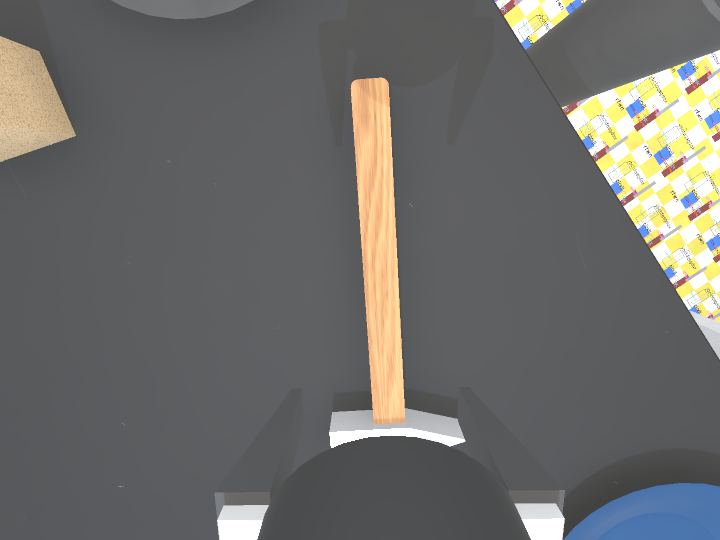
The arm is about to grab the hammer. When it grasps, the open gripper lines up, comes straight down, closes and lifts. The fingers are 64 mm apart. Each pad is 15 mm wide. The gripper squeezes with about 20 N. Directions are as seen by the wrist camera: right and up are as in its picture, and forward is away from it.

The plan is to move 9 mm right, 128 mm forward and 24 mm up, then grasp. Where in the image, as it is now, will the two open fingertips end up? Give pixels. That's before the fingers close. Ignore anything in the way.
(339, 313) and (427, 312)

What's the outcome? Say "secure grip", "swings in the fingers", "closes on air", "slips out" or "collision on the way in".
swings in the fingers
